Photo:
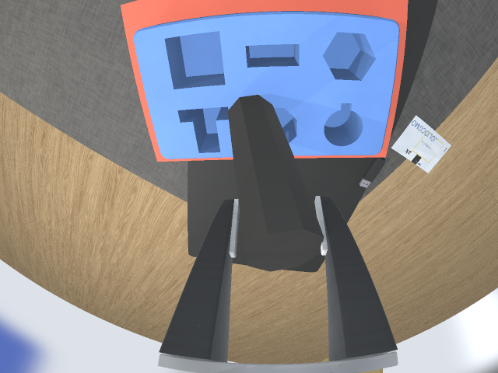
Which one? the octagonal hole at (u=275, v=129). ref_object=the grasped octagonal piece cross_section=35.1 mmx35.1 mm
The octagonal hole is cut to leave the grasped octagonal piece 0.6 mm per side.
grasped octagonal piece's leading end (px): (251, 115)

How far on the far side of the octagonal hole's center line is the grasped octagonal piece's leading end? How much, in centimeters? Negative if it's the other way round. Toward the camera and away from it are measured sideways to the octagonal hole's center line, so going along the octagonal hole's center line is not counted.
-1.38

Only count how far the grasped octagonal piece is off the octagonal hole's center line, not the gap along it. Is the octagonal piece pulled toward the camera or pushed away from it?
pulled
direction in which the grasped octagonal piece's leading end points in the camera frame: [-0.10, -0.68, 0.73]

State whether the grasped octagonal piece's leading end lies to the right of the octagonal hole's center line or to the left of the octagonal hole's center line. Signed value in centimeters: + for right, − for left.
-1.97

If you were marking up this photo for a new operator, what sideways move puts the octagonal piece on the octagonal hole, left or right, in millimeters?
Right, 19.7 mm

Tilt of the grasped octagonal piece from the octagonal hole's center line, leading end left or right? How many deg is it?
10.3° left

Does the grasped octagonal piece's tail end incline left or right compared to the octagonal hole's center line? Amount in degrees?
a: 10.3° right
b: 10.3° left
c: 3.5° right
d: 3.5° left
a
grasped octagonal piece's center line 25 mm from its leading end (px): (255, 133)
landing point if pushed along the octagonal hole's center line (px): (251, 113)

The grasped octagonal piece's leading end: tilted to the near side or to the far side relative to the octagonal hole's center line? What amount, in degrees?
6.4° to the near side

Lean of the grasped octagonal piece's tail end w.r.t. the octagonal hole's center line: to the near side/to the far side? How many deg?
6.4° to the far side
